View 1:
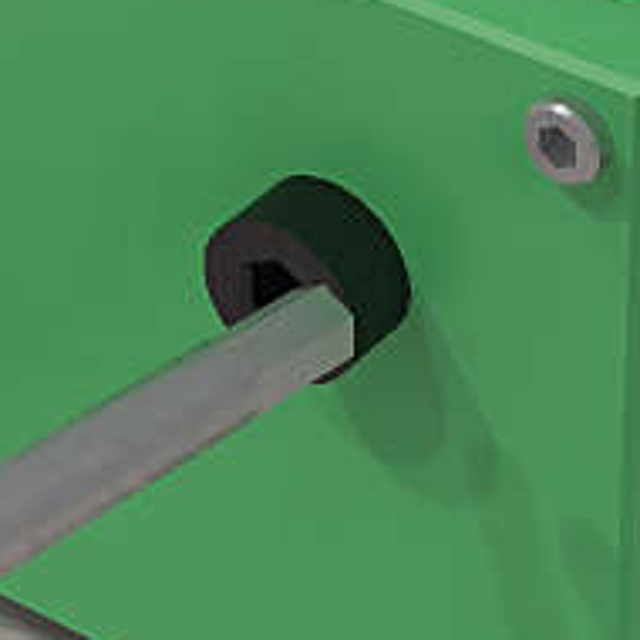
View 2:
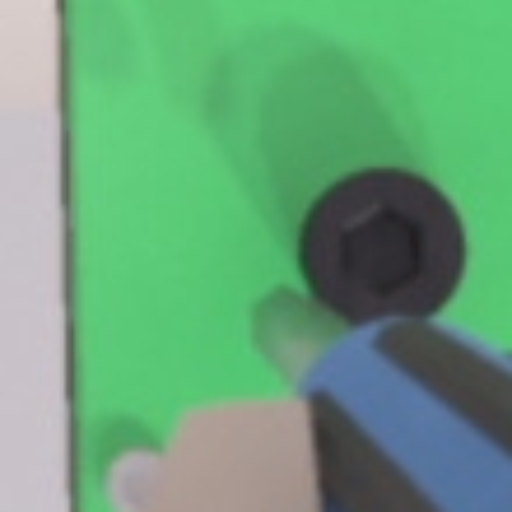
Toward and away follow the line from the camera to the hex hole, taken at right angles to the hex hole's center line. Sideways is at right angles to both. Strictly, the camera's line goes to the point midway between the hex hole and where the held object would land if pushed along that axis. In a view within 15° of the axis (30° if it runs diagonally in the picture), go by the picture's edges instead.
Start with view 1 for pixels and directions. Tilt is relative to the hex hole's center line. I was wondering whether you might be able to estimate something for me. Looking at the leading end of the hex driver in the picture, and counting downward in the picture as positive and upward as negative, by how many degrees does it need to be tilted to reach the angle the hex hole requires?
-7°
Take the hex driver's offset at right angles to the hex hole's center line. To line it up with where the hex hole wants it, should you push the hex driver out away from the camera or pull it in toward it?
Push out
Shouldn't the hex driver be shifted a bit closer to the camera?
No
